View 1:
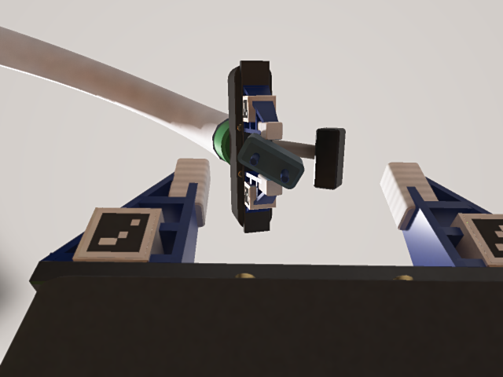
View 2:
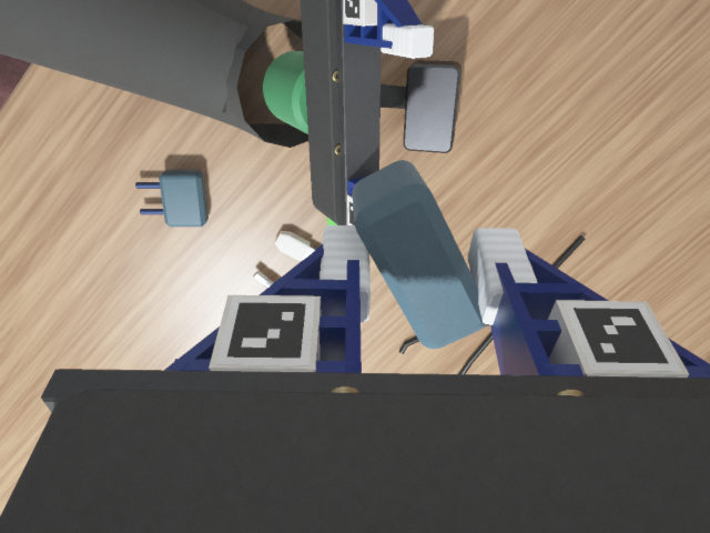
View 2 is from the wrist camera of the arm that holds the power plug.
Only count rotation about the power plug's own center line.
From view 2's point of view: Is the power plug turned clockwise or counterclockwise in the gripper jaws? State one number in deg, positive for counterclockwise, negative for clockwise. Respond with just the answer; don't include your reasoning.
30
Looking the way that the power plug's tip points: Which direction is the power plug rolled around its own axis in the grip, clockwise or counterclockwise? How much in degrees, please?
30 degrees counterclockwise
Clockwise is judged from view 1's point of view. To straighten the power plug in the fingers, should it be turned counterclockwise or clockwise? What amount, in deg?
30 degrees counterclockwise
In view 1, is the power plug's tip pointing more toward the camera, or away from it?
Toward
